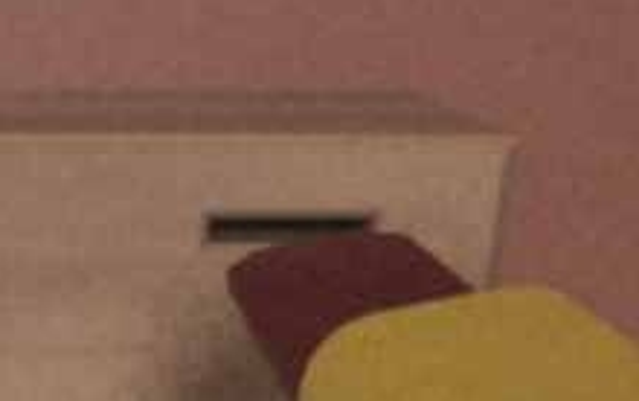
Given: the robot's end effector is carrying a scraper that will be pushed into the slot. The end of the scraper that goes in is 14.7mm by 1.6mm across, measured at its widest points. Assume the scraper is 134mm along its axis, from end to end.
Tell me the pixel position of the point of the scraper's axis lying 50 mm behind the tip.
(429, 395)
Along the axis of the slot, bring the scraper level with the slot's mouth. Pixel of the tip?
(278, 219)
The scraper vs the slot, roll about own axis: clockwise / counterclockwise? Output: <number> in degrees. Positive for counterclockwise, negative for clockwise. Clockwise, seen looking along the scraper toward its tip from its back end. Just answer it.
12
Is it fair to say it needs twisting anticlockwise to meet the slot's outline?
No
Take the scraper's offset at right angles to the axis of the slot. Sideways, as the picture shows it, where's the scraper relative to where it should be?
Too far left
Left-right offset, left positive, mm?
1.4 mm
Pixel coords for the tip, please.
(301, 244)
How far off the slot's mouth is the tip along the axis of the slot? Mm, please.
Unclear from nearly end-on: about 6 to 23 mm. A look from the side would settle it.
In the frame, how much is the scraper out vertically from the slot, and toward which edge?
1.2 mm, toward the top edge
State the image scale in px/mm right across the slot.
10.6
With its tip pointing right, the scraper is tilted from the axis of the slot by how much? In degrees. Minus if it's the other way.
1
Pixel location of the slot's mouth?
(292, 232)
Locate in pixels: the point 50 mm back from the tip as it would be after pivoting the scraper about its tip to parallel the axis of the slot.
(441, 394)
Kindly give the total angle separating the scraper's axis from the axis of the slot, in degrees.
1°
